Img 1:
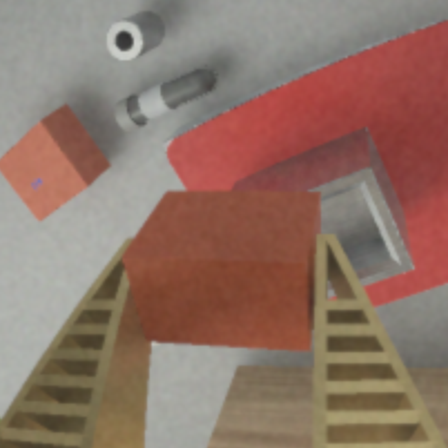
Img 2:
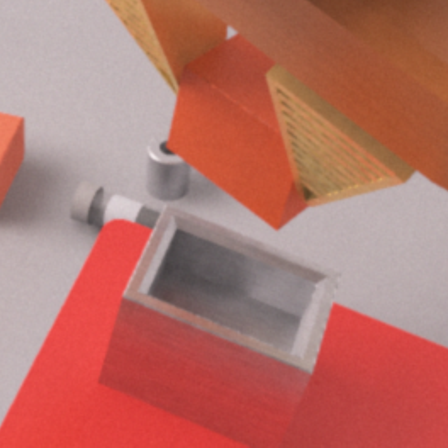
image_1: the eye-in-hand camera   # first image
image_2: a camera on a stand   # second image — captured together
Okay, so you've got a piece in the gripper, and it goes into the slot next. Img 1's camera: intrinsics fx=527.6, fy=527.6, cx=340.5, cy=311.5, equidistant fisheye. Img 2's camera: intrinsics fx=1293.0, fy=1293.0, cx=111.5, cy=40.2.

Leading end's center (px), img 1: (245, 232)
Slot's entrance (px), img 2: (235, 283)

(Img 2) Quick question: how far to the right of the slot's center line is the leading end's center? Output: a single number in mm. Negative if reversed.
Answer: -7
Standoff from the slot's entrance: 19 mm
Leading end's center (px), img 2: (248, 168)
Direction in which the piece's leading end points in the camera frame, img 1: [0.06, -0.64, 0.77]

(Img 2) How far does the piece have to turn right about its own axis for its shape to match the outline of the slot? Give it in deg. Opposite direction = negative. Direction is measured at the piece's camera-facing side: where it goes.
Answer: +24

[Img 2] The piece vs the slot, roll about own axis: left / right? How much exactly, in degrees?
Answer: Left, 24°
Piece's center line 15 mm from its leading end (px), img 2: (260, 124)

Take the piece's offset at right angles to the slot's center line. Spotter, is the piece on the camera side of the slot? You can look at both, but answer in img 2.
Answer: No

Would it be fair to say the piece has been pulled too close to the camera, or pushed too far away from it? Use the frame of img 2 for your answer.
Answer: pushed
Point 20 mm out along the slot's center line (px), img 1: (308, 292)
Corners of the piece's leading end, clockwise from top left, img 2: (166, 147), (223, 110), (332, 188), (276, 232)
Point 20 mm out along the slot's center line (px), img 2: (255, 229)
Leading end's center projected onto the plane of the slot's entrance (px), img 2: (231, 218)
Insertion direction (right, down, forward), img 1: [0.02, -0.61, 0.79]
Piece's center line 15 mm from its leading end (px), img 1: (231, 269)
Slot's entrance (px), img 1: (313, 250)
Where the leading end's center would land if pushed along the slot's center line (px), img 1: (257, 198)
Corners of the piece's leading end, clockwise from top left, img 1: (166, 190), (320, 191), (321, 273), (181, 268)
